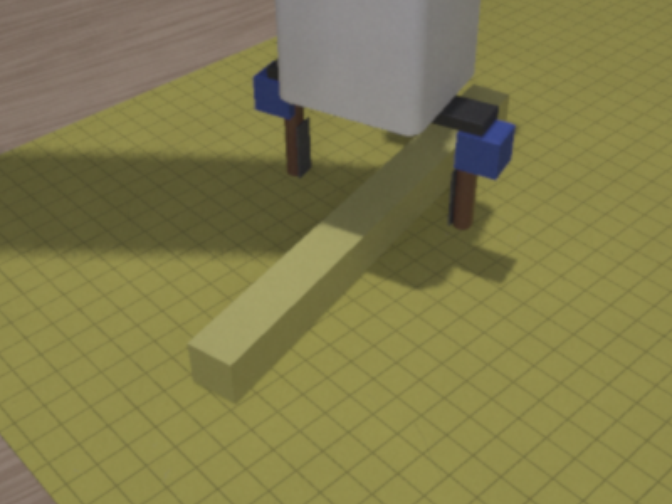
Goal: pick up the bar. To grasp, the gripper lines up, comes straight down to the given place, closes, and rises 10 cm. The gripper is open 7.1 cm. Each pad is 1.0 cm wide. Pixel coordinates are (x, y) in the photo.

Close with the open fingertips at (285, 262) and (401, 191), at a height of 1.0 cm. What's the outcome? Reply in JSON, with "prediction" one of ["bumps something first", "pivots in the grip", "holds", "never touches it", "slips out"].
{"prediction": "bumps something first"}
